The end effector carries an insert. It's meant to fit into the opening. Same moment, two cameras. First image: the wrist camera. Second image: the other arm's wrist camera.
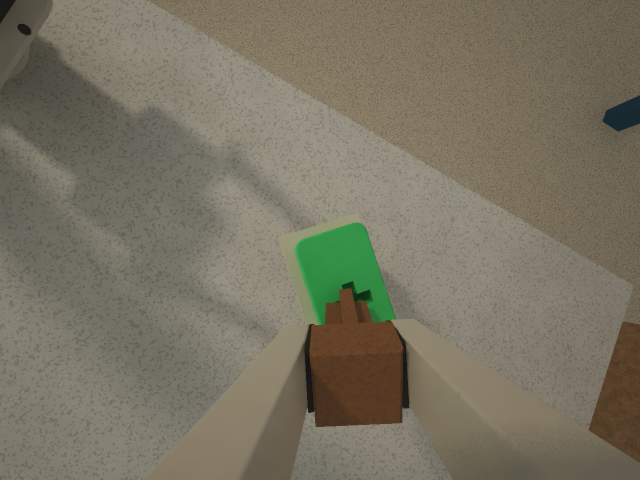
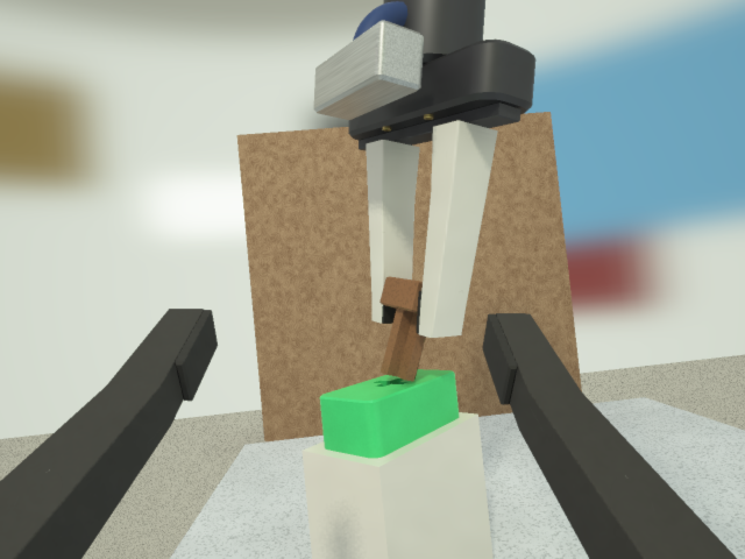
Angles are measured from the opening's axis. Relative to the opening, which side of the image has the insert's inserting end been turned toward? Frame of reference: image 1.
Right

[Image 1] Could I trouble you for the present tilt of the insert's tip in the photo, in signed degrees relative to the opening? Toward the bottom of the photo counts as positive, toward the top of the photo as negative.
-18°

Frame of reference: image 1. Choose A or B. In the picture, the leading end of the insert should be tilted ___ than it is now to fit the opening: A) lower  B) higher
A

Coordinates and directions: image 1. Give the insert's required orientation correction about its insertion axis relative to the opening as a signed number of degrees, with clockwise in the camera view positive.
-14°

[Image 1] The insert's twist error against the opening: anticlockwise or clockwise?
The twist error is clockwise.

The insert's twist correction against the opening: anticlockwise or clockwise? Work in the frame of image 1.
The twist correction is anticlockwise.

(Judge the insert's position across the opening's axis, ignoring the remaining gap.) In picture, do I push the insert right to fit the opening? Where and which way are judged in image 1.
Yes

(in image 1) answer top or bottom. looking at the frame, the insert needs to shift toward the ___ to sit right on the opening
top

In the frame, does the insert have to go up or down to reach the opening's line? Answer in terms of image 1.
It has to go up in the frame.
